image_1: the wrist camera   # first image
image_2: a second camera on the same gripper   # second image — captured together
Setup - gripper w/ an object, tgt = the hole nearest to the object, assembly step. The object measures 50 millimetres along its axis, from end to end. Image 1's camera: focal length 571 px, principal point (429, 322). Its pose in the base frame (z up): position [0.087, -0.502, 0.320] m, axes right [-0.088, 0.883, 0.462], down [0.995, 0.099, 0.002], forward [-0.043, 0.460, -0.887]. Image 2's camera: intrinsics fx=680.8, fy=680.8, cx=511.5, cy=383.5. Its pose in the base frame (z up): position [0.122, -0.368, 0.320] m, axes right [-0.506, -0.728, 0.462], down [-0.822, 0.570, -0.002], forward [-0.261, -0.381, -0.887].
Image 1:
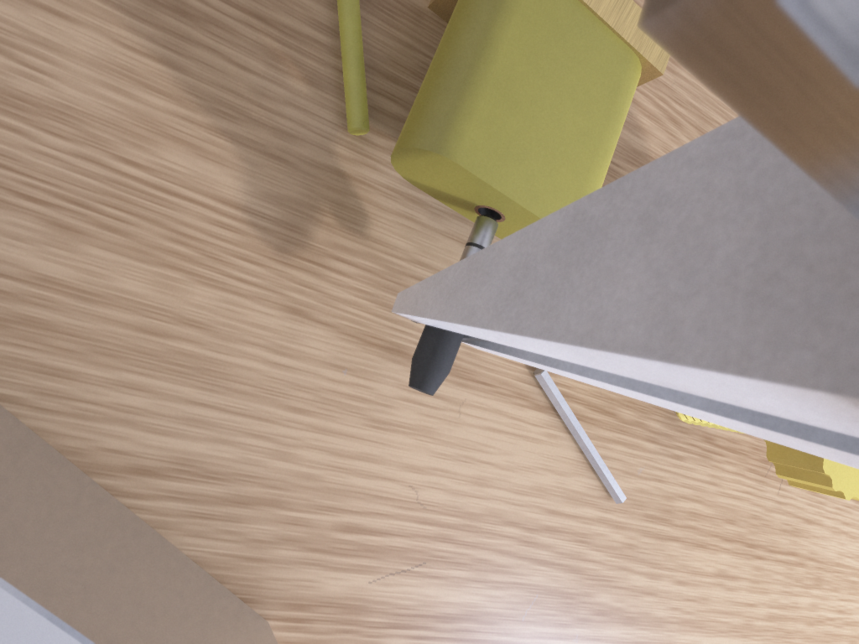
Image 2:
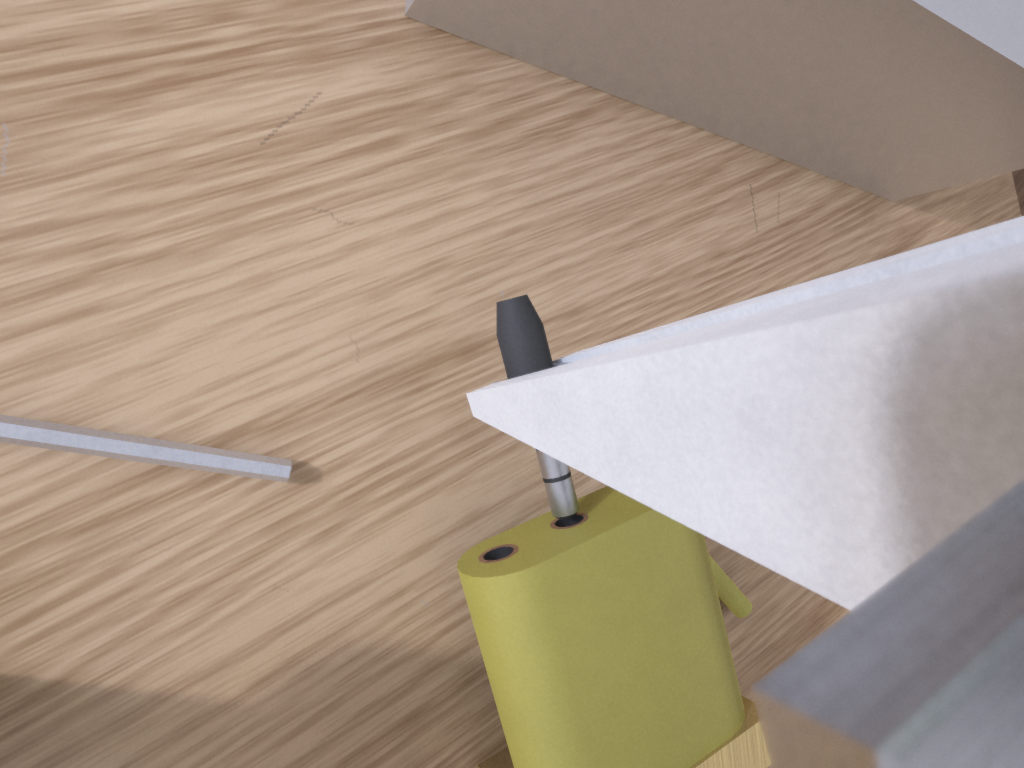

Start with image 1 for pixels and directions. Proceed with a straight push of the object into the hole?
Yes. It's lined up and straight, so push it straight in.
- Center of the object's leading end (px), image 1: (488, 218)
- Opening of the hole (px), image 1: (489, 213)
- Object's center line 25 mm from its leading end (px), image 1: (455, 301)
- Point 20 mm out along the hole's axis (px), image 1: (464, 279)
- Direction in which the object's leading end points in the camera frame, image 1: [0.37, -0.91, 0.19]
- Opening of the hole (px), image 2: (569, 520)
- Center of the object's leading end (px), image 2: (566, 515)
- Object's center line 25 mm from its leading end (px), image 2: (540, 409)
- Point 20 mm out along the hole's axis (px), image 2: (547, 437)
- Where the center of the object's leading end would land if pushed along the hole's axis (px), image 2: (568, 521)
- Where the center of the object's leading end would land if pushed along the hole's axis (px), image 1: (490, 214)
